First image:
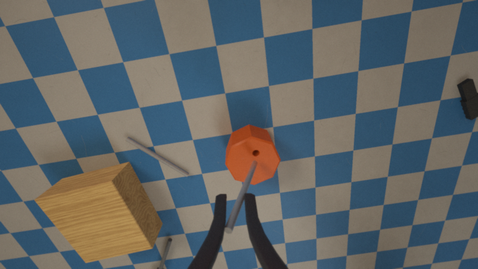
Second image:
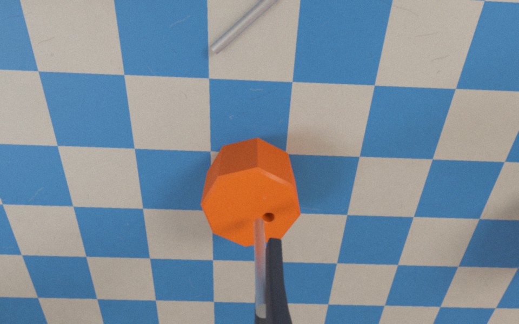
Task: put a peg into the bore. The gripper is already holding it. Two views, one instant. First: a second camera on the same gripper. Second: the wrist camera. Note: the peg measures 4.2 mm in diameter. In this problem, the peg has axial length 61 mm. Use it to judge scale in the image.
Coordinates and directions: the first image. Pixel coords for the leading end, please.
[255, 162]

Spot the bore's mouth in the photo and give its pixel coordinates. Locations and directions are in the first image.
[256, 153]

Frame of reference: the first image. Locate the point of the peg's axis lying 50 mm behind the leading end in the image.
[234, 213]

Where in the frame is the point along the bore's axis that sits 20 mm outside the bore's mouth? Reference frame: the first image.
[259, 167]

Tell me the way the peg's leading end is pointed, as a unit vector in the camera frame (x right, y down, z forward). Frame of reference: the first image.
[0.28, -0.41, 0.87]

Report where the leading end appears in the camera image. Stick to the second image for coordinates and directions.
[258, 222]

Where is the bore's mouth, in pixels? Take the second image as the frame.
[268, 218]

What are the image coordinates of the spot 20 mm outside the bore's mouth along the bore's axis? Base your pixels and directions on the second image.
[270, 251]

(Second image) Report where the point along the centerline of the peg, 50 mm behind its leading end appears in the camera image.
[262, 288]

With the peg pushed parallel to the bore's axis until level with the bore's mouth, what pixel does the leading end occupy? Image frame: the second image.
[258, 213]

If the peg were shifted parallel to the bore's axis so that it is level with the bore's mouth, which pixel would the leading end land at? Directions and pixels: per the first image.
[254, 158]

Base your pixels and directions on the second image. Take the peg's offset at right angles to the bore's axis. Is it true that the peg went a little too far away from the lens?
No

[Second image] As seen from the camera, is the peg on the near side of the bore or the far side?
near

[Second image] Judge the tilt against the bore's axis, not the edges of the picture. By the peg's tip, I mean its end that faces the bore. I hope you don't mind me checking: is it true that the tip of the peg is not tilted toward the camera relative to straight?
Yes

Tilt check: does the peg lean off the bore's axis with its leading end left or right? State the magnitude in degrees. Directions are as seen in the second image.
left, 1.3°

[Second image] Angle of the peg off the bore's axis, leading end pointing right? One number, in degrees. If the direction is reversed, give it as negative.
-1.3
